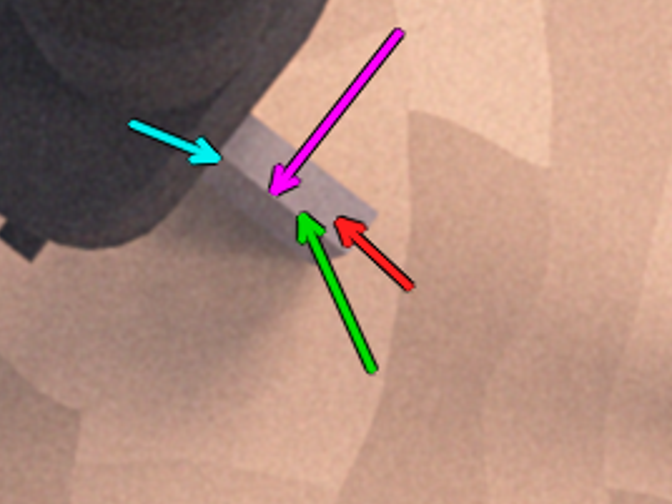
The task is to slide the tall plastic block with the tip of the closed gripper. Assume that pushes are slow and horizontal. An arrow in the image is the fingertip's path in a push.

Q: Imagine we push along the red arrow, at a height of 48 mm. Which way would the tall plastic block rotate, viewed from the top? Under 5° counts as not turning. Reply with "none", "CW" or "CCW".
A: none
